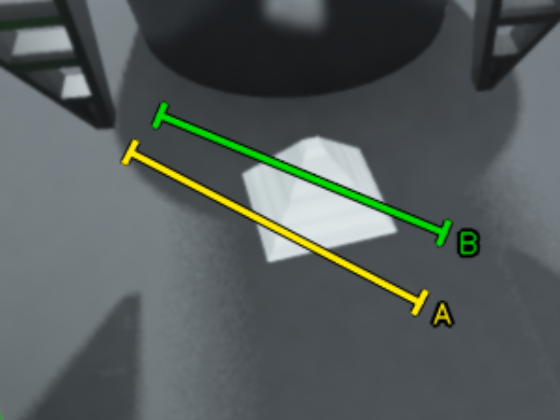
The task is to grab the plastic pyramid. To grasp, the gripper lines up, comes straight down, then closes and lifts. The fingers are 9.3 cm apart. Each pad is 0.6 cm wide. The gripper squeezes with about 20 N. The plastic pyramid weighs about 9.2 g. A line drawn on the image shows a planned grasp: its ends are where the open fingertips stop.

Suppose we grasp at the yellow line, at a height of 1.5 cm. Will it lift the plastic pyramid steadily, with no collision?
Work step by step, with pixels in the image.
Open fingertips: [130, 152] and [419, 302]
Way in: clear.
Between the pads: nothing. They close 1.1 cm short of it.
Answer: No.
